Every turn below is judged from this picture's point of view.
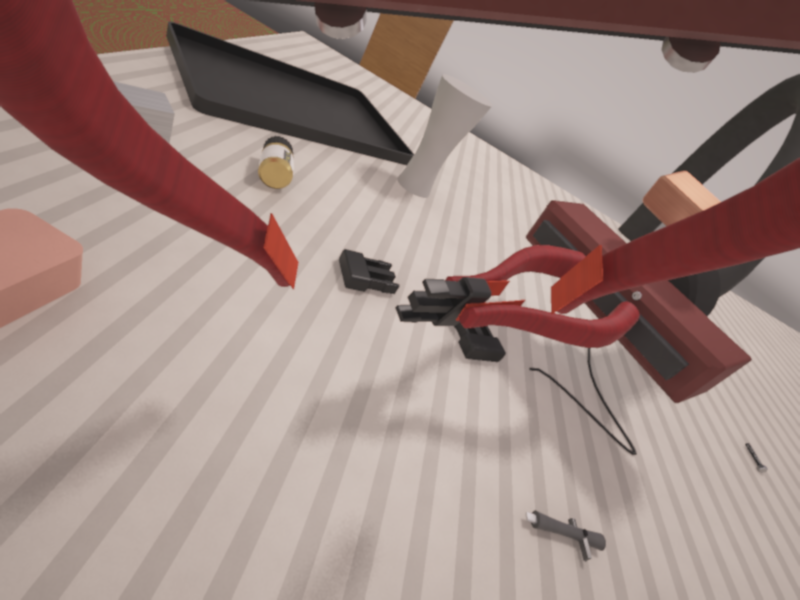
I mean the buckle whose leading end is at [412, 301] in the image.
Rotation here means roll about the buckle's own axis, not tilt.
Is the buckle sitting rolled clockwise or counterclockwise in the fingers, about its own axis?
Clockwise
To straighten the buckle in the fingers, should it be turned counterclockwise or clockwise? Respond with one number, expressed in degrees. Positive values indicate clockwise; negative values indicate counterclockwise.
-12
